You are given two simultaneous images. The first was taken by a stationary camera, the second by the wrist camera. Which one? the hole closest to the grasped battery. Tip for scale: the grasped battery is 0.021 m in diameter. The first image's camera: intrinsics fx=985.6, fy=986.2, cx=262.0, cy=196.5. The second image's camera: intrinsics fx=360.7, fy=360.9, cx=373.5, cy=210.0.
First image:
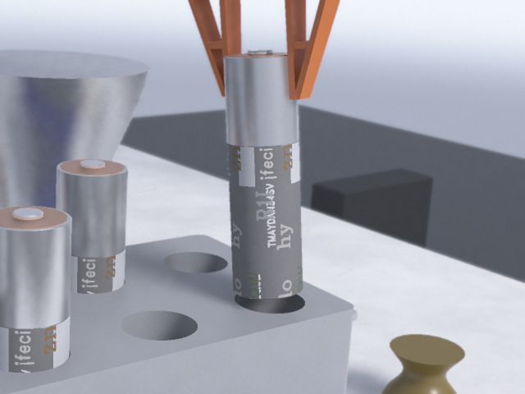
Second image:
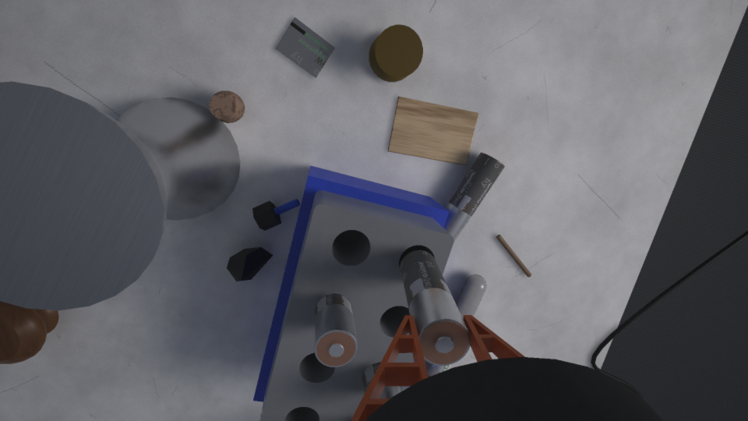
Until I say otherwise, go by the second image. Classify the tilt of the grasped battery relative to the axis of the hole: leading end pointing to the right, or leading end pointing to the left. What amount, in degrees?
Right, 7 degrees
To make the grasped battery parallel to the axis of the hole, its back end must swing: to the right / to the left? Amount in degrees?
Right, 7 degrees
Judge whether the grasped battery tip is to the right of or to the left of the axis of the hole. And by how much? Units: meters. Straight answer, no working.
Left, 0.0001 m
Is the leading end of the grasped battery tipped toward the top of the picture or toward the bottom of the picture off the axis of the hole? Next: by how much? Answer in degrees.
Up, 1 degree
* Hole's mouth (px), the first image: (269, 300)
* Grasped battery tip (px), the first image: (268, 289)
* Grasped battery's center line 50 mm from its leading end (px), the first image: (262, 124)
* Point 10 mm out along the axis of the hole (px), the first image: (272, 269)
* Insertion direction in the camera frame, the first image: [-0.07, 0.96, 0.26]
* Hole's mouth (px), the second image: (416, 262)
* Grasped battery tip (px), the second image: (418, 267)
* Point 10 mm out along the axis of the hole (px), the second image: (421, 269)
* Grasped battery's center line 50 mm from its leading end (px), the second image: (434, 314)
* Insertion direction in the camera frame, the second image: [-0.14, -0.26, 0.96]
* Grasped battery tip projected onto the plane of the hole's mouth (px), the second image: (416, 264)
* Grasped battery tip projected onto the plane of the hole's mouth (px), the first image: (267, 301)
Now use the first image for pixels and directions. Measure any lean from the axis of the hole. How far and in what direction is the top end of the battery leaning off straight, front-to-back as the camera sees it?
3° away from the camera
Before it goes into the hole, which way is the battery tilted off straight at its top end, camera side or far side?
Far side
